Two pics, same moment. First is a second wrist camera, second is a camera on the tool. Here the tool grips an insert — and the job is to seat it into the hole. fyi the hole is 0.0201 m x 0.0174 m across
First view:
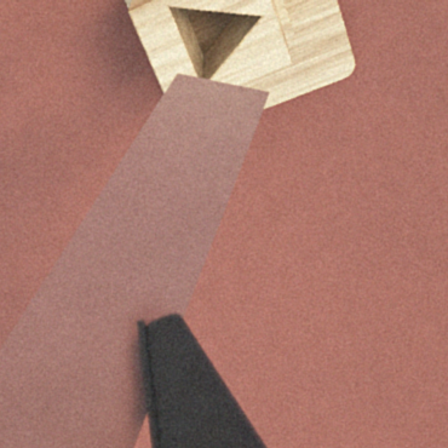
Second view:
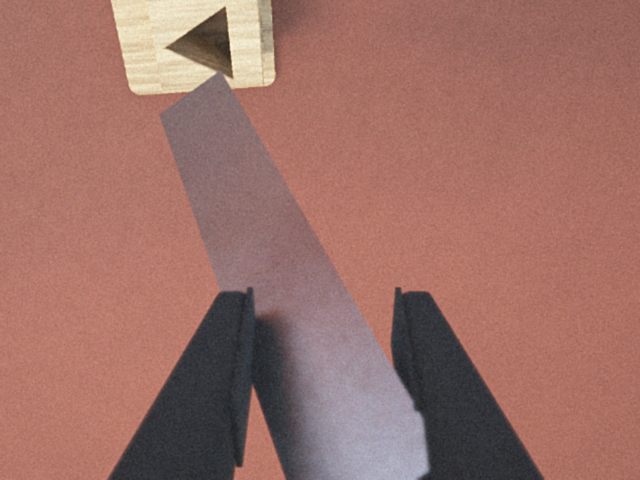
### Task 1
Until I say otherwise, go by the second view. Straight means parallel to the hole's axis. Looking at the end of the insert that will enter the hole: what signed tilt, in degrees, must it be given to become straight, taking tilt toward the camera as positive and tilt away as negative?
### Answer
-2°
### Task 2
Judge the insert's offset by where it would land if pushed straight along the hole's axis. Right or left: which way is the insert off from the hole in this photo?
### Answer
It's off to the left.
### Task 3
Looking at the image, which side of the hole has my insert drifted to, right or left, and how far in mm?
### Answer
Left, 1.5 mm
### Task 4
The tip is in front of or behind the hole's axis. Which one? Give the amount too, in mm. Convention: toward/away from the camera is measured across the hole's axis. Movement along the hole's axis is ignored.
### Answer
0.2 mm behind
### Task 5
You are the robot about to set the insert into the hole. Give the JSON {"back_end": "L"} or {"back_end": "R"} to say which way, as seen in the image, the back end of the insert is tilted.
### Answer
{"back_end": "R"}
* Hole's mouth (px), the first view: (210, 38)
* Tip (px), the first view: (218, 107)
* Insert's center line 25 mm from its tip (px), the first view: (184, 175)
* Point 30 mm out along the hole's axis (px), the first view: (210, 89)
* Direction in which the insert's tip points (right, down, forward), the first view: [0.35, -0.59, 0.73]
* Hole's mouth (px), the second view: (208, 45)
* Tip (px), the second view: (202, 108)
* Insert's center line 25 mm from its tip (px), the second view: (229, 166)
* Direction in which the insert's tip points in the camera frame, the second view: [-0.35, -0.59, 0.73]
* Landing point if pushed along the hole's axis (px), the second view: (202, 46)
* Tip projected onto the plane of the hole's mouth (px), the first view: (216, 35)
